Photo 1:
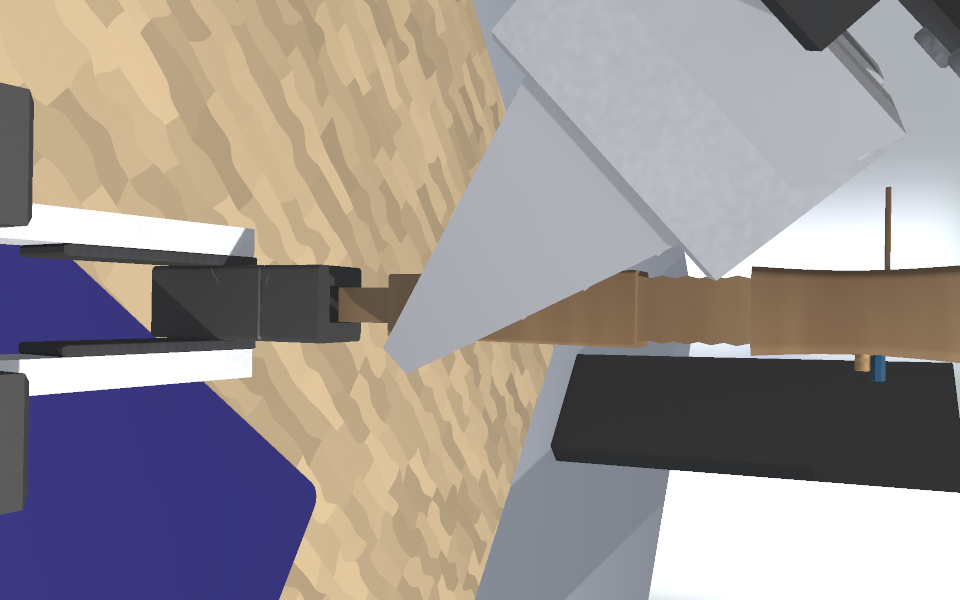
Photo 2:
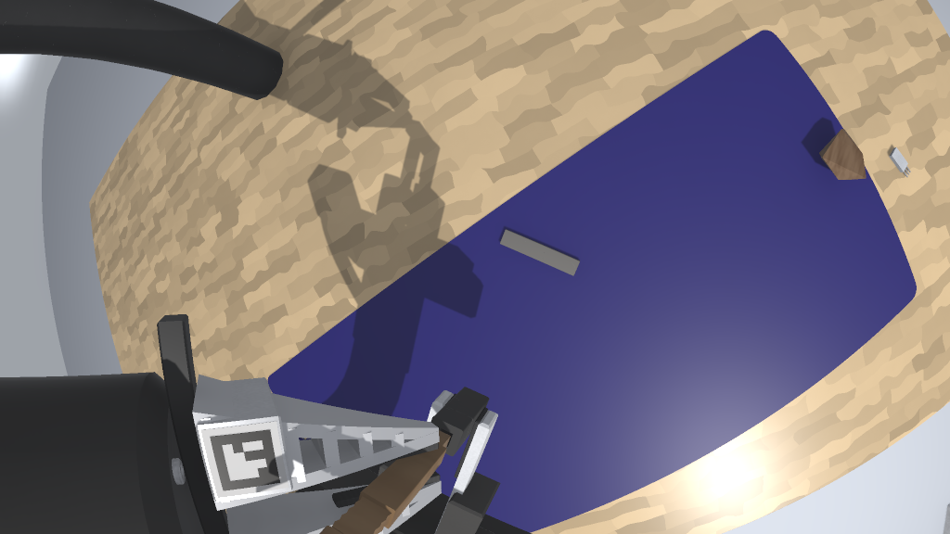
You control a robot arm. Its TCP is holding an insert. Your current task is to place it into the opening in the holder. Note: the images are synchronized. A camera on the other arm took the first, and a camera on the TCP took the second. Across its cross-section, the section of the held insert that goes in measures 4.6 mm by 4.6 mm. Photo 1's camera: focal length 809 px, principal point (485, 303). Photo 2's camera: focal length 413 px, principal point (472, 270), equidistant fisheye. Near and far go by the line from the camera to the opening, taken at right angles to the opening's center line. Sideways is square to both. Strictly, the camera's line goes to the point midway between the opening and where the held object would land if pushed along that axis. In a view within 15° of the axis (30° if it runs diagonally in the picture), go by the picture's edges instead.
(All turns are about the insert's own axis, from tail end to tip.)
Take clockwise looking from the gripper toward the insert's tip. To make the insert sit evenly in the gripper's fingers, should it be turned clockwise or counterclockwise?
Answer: Counterclockwise
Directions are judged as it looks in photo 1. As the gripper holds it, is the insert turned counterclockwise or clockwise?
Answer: Clockwise
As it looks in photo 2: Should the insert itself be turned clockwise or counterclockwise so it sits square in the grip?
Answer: Counterclockwise
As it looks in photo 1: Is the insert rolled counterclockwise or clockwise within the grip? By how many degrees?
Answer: Clockwise, 20 deg
